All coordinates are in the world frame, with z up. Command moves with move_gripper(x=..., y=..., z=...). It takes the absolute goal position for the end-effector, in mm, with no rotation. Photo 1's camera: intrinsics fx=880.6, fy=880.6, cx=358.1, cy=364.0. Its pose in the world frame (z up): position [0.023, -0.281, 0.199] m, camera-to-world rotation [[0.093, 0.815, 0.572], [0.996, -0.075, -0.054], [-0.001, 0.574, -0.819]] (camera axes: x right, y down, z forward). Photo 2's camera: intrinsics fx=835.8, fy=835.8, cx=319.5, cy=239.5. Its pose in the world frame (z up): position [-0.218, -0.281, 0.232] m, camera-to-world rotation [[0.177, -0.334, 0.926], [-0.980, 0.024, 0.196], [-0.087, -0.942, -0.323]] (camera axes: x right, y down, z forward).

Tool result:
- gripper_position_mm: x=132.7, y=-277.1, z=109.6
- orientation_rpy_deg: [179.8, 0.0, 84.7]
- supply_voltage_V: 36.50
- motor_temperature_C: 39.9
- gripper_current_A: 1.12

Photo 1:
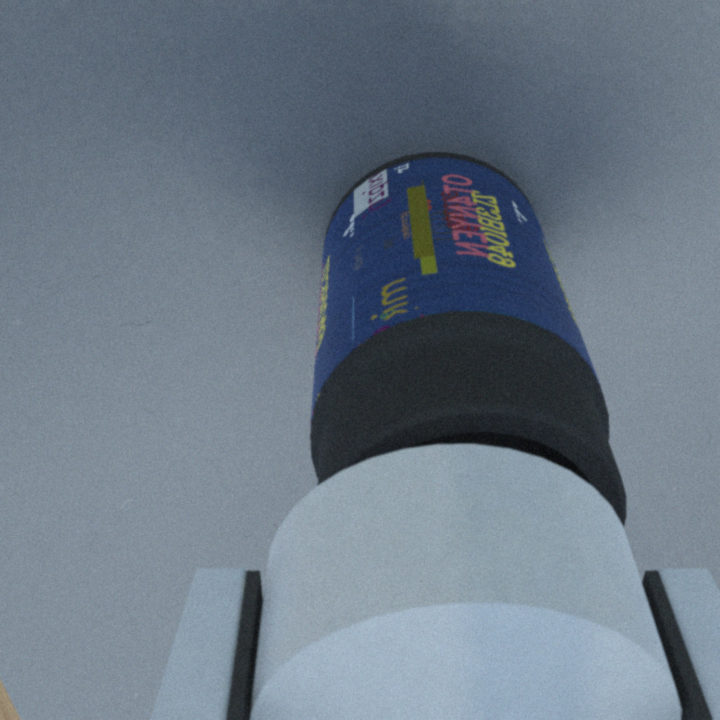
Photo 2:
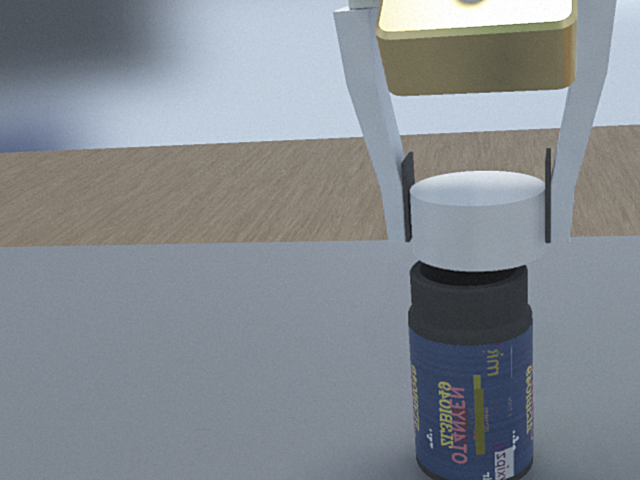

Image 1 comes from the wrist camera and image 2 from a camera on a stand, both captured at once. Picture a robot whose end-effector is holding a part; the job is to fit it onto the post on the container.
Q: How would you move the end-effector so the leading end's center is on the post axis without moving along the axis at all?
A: move_gripper(x=130.9, y=-272.4, z=109.6)
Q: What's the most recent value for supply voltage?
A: 36.50 V
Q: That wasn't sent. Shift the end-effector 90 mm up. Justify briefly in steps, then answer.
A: Now at x=132.7, y=-277.1, z=109.6
Move by x=0.0, y=0.0, z=90.0
x: 132.7 + 0.0 = 132.7
y: -277.1 + 0.0 = -277.1
z: 109.6 + 90.0 = 199.6
So: move_gripper(x=132.7, y=-277.1, z=199.6)
